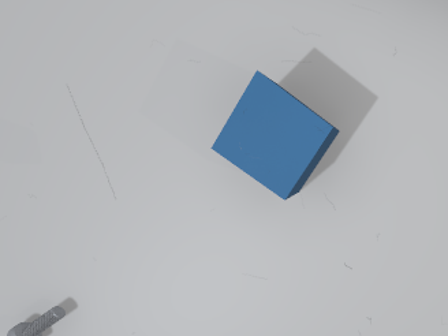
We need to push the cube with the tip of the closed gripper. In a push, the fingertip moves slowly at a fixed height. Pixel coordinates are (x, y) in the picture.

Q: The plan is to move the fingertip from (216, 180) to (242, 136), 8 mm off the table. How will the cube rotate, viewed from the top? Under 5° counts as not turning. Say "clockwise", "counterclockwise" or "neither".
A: clockwise
